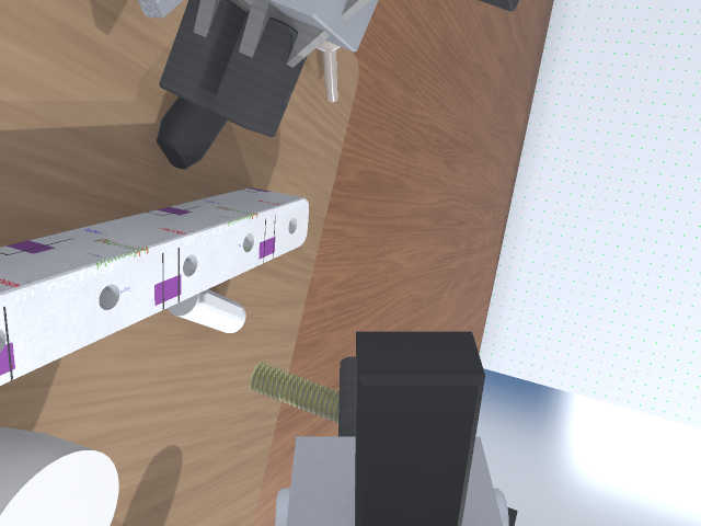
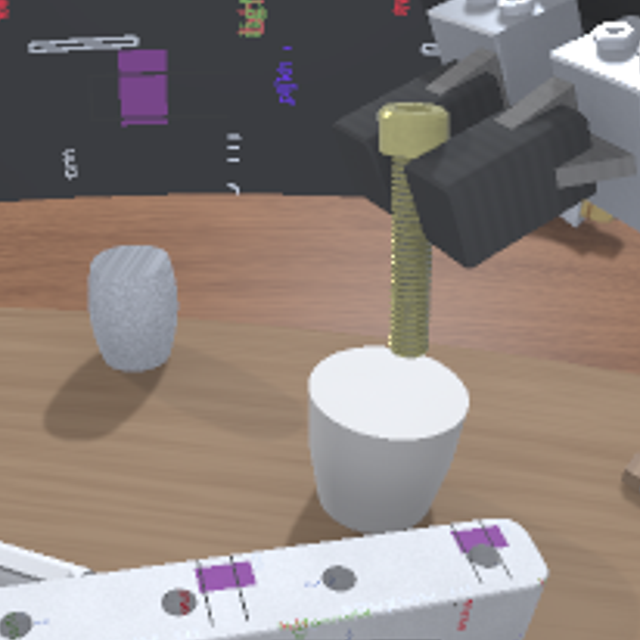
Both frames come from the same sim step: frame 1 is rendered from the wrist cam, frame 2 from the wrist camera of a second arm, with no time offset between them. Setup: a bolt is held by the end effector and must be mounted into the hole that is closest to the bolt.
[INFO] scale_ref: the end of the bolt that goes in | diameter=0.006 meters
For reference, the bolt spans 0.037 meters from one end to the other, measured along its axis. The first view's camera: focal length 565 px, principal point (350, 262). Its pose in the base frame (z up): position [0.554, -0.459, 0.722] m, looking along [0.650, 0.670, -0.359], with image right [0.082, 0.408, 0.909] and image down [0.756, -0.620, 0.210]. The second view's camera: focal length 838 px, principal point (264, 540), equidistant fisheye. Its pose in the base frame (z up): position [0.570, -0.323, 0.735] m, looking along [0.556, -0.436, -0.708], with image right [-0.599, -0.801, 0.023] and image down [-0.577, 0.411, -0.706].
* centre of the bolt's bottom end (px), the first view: (256, 375)
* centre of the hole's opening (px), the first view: (109, 297)
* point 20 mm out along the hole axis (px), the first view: (176, 317)
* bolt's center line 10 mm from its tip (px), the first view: (301, 393)
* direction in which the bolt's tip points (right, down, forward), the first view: [-0.92, -0.28, 0.27]
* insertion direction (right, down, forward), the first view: [-0.91, -0.21, 0.36]
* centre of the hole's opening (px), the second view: (339, 578)
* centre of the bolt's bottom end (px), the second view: (408, 349)
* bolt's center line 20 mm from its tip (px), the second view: (412, 224)
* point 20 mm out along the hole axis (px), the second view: (349, 496)
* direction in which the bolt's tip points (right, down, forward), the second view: [0.06, 0.76, 0.65]
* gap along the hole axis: 46.1 mm
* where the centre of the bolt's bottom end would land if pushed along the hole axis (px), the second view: (375, 562)
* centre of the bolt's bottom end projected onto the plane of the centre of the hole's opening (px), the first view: (83, 318)

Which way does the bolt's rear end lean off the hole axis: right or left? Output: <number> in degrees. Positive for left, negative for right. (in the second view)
5.5

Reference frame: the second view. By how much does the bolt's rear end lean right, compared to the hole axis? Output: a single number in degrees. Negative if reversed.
-5.5

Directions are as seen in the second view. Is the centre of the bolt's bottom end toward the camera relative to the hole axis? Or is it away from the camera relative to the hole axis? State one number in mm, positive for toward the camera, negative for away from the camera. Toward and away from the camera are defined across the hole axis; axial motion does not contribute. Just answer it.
-5.4

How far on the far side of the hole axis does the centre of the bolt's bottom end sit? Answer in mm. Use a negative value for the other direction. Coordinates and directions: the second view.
5.4

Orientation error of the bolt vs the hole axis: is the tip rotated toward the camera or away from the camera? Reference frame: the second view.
toward

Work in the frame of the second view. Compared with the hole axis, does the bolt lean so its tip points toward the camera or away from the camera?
toward

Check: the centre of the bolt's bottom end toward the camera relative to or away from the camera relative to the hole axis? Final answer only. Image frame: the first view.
toward

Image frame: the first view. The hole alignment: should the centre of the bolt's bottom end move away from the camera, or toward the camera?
away
